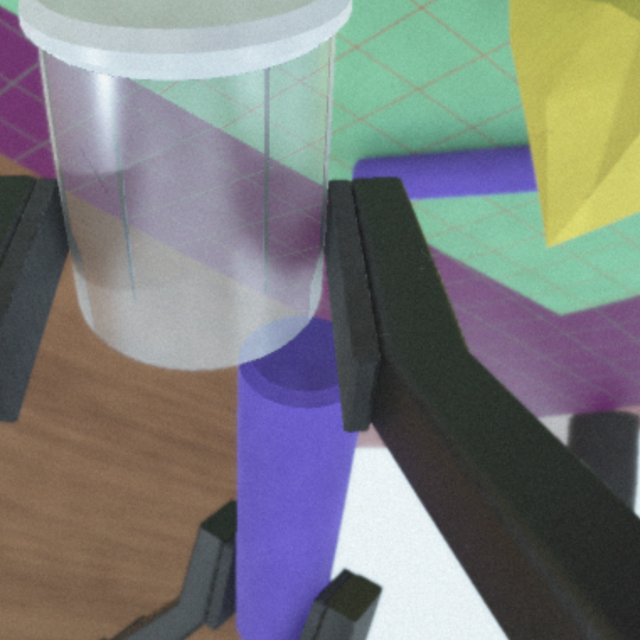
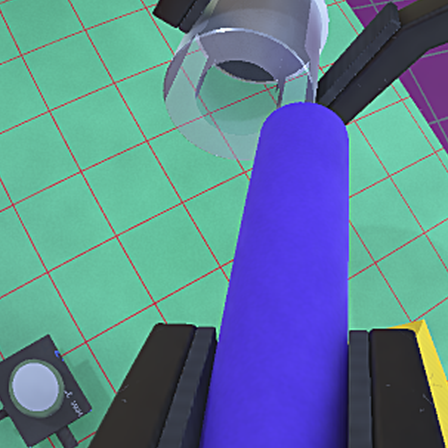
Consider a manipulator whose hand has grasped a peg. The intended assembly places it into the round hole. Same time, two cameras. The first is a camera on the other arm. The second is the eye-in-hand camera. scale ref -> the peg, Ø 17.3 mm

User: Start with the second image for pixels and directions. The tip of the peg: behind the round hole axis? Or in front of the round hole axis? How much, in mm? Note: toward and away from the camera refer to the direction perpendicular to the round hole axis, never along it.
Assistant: Behind, 1 mm

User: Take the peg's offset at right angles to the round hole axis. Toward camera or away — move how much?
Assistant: 1 mm toward the camera.

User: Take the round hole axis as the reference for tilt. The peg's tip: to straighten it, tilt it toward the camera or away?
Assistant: Toward, by 2.4°.

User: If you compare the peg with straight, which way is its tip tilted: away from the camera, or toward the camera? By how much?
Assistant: Away from the camera, 2.4 degrees
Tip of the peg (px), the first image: (304,351)
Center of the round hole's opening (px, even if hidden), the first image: (199,283)
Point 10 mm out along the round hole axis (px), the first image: (202,337)
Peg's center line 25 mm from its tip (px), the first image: (294,466)
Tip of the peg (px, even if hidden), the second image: (304,137)
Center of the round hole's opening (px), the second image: (238,98)
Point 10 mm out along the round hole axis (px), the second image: (230,124)
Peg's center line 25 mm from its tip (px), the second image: (296,213)
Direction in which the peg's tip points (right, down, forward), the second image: [0.02, -0.67, 0.74]
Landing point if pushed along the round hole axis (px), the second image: (306,117)
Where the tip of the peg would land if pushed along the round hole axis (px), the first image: (307,308)

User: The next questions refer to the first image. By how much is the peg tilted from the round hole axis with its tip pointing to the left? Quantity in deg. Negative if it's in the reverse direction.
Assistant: -1.3

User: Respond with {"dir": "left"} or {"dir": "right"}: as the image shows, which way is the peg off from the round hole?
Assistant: {"dir": "right"}

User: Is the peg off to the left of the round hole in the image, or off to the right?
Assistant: It's off to the right.
